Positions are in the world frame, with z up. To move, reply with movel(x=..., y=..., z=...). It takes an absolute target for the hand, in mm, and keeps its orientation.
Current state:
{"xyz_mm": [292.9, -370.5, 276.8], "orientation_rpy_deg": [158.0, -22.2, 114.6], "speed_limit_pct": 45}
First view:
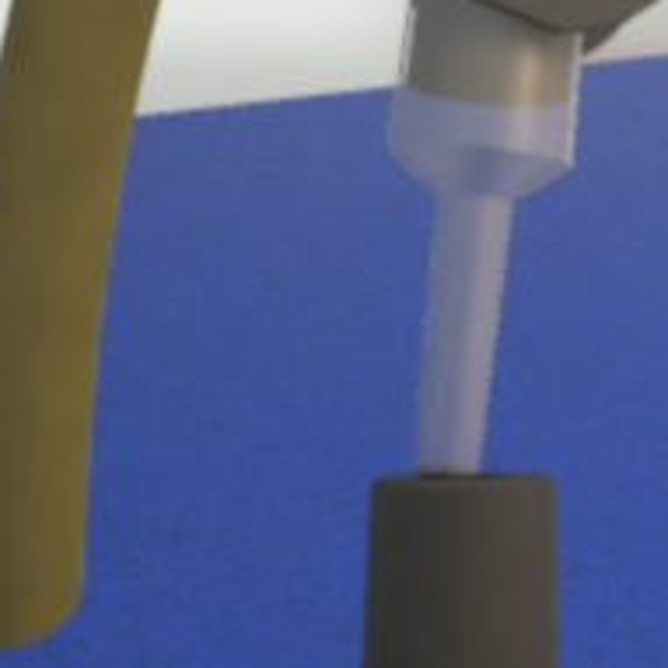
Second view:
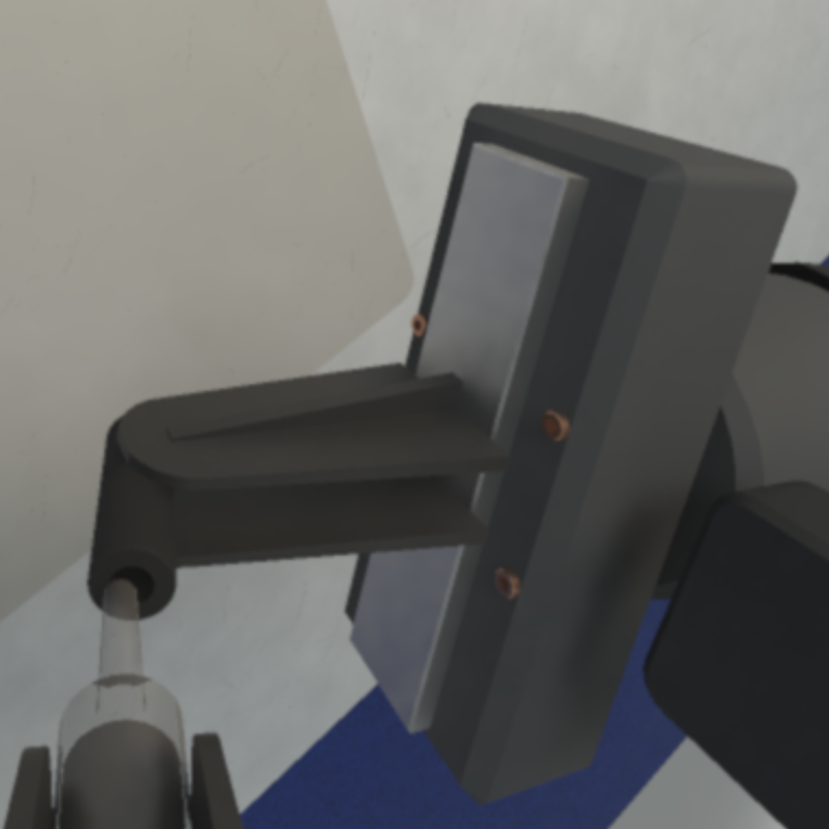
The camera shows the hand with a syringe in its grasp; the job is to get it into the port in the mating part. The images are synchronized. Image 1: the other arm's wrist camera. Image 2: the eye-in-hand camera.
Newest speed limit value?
45%
